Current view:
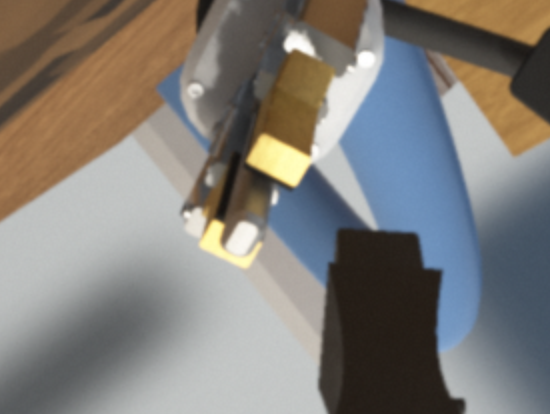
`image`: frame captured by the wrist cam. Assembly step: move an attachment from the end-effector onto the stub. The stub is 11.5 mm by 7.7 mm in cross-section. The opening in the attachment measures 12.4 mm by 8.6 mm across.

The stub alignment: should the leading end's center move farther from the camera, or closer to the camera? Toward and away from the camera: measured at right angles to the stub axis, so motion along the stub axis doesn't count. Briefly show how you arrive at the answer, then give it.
Leading end at (373, 272), stub at (241, 238)
Gap along the axis ≈ 1.0 mm
Pushed straight on, it lands at (373, 269)
Its miss has a component of 15.2 px farther from the camera
Scale that way ≈ 4.05 px/mm
Offset = 15.2 / 4.05 = 3.8 mm
Final answer: closer

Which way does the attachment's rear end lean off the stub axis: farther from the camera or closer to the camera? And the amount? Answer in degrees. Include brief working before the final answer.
Leading end at (373, 272)
30 mm back along its center line: (380, 359)
If it were straight, that would be at (372, 360)
The difference has a component of 1.8 px closer to the camera
At about 4.31 px/mm, that's 1.8 / 4.31 = 0.4 mm
Its rear end leans asin(0.4 / 30) = 1° that way, so its leading end points farther from the camera
Final answer: closer, 1°

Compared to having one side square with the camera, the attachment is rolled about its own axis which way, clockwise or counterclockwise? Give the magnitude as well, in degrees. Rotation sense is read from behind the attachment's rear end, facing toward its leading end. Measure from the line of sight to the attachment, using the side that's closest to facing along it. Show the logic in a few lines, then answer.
Across its leading end, its midline runs from (332, 270) to (413, 274)
Square to the camera, that would run from (332, 275) to (414, 269)
So it's rolled about 9° clockwise
Final answer: clockwise, 9°

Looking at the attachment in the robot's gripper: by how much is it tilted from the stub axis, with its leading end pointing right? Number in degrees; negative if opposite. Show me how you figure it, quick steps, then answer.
Leading end at (373, 272)
30 mm back along its center line: (380, 359)
If it were straight, that would be at (372, 360)
The difference has a component of 7.5 px right
At about 5.4 px/mm, that's 7.5 / 5.4 = 1.4 mm
Its rear end leans asin(1.4 / 30) = 3° that way, so its leading end points left
Final answer: -3

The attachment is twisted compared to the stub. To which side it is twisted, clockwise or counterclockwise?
Counterclockwise
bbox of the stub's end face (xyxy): [227, 222, 256, 254]
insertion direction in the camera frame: [-0.03, -0.54, 0.84]
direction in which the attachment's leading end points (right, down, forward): [-0.08, -0.53, 0.84]
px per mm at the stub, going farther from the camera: 4.1
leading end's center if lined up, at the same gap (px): (241, 241)
